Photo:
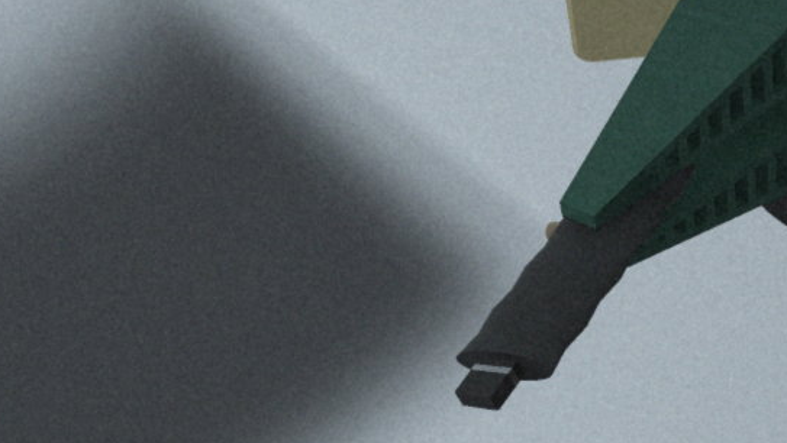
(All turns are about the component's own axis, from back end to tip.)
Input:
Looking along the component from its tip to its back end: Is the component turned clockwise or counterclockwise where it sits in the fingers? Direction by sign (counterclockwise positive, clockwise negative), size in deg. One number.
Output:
18
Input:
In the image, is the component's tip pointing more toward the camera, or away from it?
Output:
Toward
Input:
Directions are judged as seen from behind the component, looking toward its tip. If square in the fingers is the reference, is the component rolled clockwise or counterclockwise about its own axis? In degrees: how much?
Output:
Clockwise, 18°
